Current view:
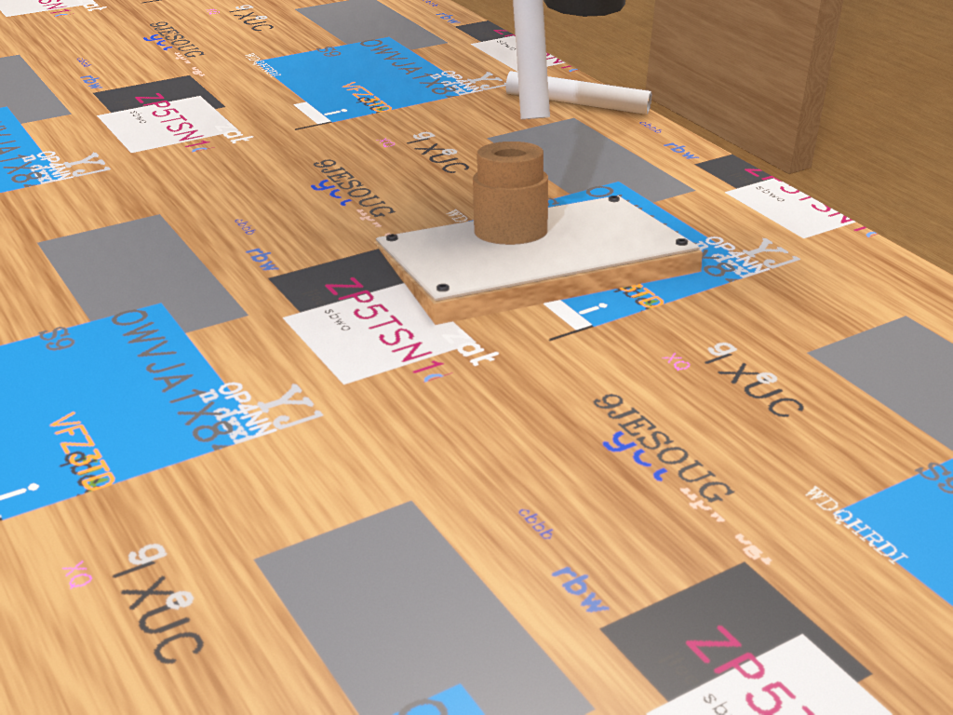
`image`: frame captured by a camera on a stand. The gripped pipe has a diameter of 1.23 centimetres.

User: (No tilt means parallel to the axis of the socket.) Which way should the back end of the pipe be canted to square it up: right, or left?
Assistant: It should be canted right.
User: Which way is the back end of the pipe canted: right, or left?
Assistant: It's canted left.
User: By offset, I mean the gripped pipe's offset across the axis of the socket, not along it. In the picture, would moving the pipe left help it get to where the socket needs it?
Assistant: Yes
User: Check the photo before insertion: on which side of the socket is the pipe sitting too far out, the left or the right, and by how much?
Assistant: The right, 11 mm
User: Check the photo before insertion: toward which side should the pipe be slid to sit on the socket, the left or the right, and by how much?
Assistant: The left, 11 mm
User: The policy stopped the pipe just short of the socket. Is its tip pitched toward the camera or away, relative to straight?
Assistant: Its tip is pitched toward the camera.
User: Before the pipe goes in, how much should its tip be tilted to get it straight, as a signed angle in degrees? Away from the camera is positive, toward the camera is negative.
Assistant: +19°
